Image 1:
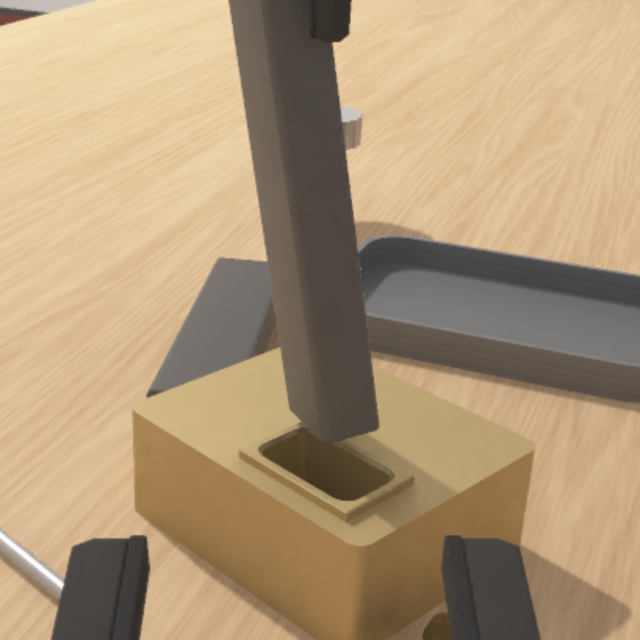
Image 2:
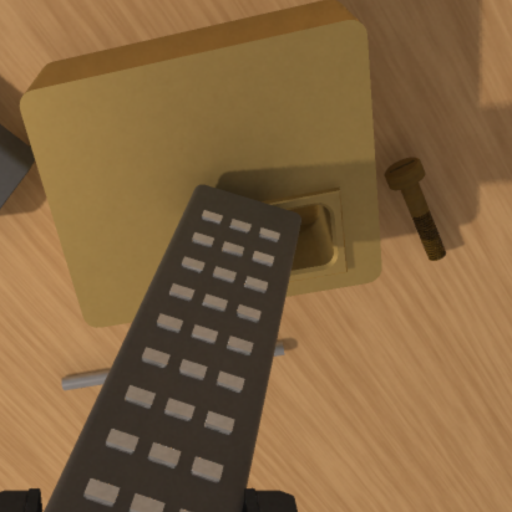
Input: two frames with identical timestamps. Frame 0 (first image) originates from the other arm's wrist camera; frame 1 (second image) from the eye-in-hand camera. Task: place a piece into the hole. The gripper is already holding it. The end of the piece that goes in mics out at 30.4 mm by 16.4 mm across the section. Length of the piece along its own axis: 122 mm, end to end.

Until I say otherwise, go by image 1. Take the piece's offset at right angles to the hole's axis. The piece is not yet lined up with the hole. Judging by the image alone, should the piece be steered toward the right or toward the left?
Toward the left
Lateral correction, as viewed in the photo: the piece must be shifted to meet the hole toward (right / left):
Left
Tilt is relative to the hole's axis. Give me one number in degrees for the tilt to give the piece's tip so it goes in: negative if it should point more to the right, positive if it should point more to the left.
+11°
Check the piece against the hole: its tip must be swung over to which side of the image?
Left
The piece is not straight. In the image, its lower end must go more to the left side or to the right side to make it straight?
left
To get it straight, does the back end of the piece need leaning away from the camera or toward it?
Toward the camera
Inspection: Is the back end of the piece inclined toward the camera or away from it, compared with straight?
The back end is inclined 7° away from the camera.
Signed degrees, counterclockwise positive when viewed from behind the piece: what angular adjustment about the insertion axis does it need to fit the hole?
+25
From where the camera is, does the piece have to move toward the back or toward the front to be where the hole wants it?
front
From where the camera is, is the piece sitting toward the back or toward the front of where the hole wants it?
back
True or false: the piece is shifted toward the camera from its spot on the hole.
False
